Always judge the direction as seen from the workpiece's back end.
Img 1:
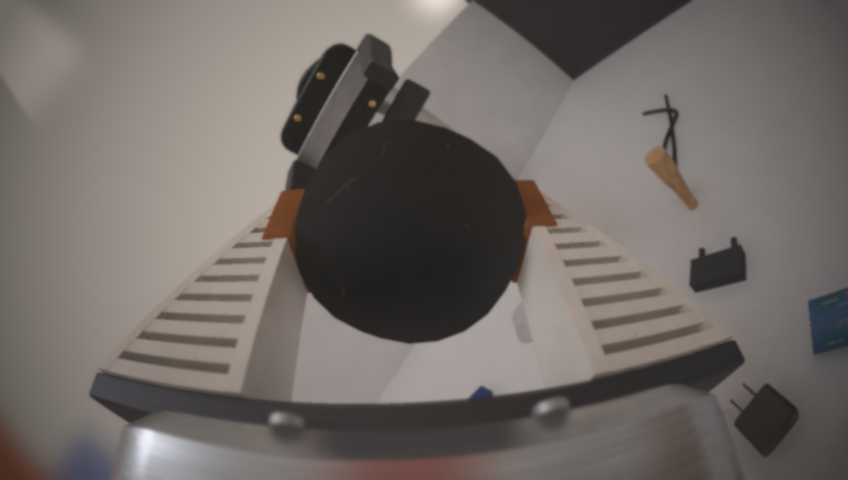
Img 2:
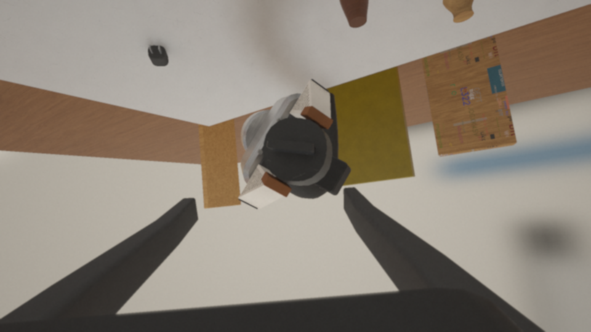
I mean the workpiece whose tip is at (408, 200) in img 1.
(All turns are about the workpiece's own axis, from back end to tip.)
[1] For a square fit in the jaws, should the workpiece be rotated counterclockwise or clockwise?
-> counterclockwise
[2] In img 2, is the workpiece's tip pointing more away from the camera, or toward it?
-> toward
